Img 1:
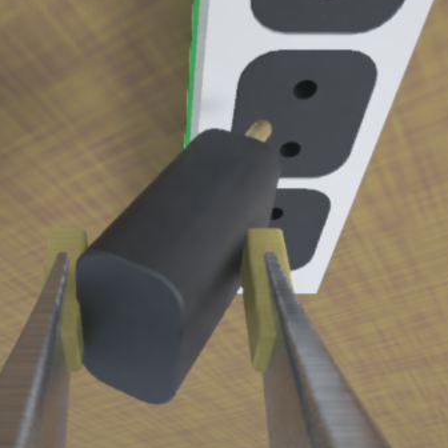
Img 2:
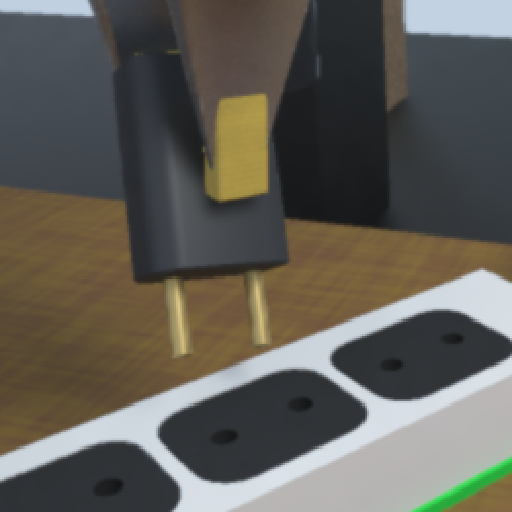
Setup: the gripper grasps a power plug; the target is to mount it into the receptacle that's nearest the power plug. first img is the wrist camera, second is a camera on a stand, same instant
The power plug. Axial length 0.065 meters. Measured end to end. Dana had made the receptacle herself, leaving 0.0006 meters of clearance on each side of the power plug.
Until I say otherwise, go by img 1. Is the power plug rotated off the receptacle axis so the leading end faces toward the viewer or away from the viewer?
away
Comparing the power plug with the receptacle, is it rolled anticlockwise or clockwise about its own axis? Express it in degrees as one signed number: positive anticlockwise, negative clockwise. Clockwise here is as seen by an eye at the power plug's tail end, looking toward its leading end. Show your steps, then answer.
Across its leading end, its midline runs from (248, 160) to (264, 165)
Matched to the receptacle, that would run from (248, 160) to (264, 165)
So it's rolled about 0°
Answer: 0
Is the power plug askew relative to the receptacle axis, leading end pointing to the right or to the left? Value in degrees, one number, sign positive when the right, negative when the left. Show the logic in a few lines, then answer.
Leading end at (256, 163)
50 mm back along its center line: (163, 284)
If it were straight, that would be at (283, 345)
The difference has a component of 100.3 px to the left
At about 5.27 px/mm, that's 100.3 / 5.27 = 19.0 mm
Its tail end leans asin(19.0 / 50) = 22° that way, so its leading end points to the right
Answer: 22
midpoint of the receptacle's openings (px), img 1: (297, 121)
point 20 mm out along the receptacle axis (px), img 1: (309, 178)
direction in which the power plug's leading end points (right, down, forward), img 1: [0.46, -0.57, 0.68]
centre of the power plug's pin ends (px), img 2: (223, 352)
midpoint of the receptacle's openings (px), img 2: (263, 420)
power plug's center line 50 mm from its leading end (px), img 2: (196, 130)
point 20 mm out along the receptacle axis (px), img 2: (255, 338)
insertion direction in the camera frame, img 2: [0.02, 0.93, 0.36]
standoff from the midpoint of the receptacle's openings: 12.7 mm
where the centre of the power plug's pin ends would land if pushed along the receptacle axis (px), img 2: (228, 402)
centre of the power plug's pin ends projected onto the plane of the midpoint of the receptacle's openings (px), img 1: (251, 128)
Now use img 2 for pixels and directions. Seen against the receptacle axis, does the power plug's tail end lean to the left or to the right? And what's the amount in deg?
left, 1 degree
